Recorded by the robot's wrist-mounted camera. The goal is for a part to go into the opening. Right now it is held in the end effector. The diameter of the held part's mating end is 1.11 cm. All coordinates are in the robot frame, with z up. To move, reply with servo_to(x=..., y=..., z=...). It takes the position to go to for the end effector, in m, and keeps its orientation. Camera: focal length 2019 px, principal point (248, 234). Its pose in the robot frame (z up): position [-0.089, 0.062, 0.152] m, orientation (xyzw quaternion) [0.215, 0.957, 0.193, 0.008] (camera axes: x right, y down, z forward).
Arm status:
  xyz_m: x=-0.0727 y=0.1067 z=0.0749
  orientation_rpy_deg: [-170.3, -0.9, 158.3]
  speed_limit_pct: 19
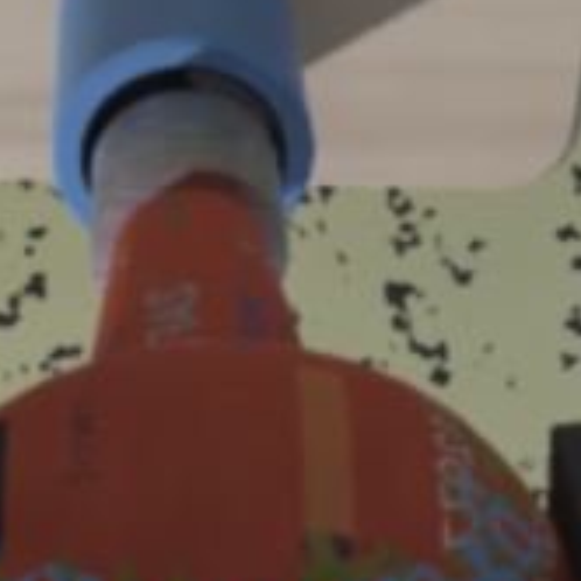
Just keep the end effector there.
servo_to(x=-0.0727, y=0.1067, z=0.0749)
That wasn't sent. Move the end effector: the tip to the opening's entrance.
servo_to(x=-0.0728, y=0.1065, z=0.0736)
